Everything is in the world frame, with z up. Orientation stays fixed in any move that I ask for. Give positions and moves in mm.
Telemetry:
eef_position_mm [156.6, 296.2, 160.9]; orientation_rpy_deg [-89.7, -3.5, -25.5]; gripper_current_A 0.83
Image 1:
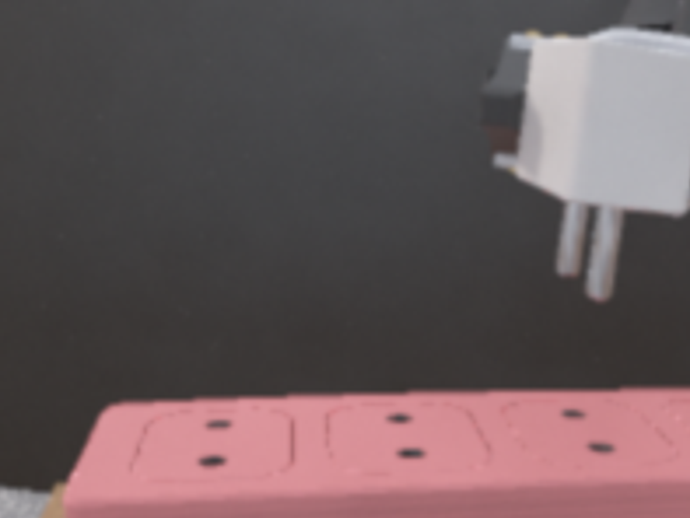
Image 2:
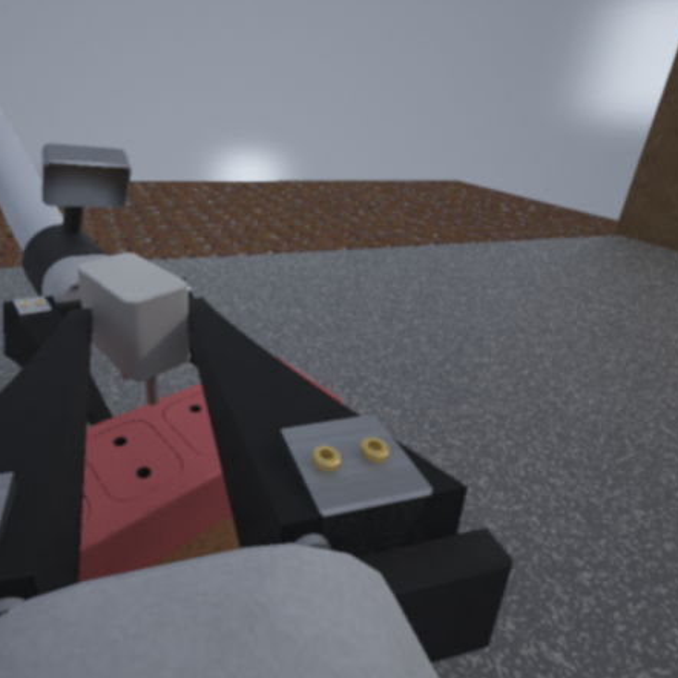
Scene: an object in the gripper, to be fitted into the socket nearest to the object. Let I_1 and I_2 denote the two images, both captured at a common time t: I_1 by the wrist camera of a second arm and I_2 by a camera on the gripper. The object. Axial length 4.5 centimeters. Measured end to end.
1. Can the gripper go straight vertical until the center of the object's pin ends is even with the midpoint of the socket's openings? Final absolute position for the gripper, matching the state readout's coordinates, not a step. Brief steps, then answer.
Now at [156.6, 296.2, 160.9]
Move by [0.0, 0.0, -28.9]
x: 156.6 + 0.0 = 156.6
y: 296.2 + 0.0 = 296.2
z: 160.9 - 28.9 = 132.0
=> [156.6, 296.2, 132.0]
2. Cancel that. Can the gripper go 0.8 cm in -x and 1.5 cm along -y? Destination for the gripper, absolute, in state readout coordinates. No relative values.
[148.6, 281.2, 160.9]
